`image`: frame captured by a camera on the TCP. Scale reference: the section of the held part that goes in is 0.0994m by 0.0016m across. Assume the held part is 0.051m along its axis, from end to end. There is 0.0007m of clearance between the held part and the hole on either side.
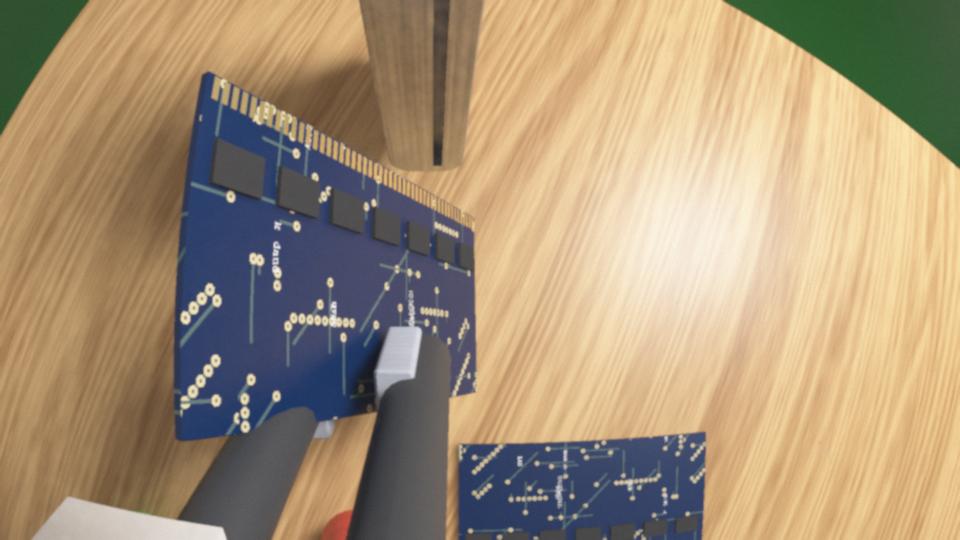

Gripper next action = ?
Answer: Swing the held part's rear end 2.4° to the near side, pivoting on its leading end. Roll it 26.6° clockwise, as seen from its rear end. Move the held part 12.4 mm right and 2.4 mm to the far side. Then slide it straight in.
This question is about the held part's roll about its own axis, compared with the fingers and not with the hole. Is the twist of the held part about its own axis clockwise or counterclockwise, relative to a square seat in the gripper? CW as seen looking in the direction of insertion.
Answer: counterclockwise
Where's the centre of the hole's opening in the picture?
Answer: (439, 86)
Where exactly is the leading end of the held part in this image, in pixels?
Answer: (382, 167)
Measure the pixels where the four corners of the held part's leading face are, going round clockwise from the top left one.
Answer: (214, 79), (221, 76), (470, 215), (465, 215)
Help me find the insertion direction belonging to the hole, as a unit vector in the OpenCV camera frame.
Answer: [-0.02, -0.98, 0.21]
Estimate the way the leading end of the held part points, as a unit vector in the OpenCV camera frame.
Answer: [-0.02, -0.99, 0.17]
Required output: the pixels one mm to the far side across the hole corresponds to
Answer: 2.1
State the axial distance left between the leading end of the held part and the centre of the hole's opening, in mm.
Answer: 21.9 mm
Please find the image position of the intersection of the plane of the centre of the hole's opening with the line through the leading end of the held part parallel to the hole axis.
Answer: (386, 80)
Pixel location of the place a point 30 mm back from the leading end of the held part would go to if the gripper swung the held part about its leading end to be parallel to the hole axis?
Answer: (378, 306)
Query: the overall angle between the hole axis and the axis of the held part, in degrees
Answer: 2.4°
